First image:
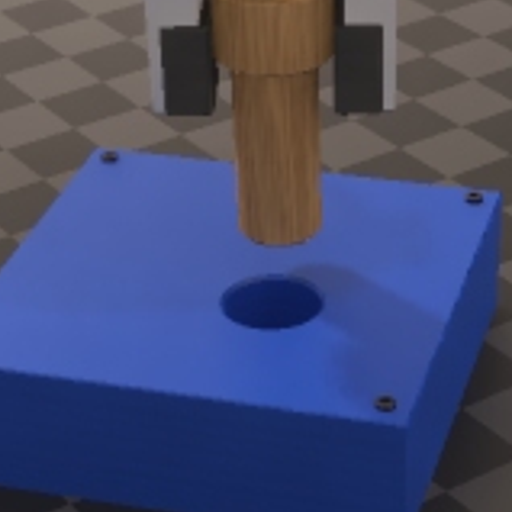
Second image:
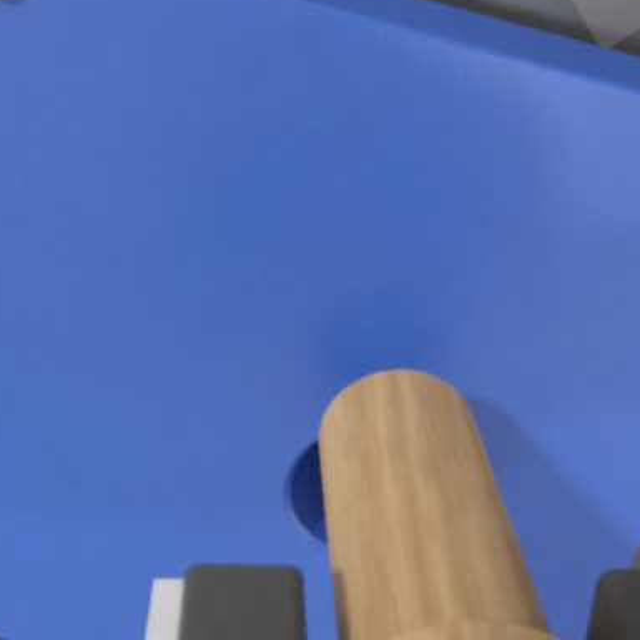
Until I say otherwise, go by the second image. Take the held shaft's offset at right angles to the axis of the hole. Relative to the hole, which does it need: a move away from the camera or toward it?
away
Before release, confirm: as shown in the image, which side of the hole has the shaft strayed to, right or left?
Right
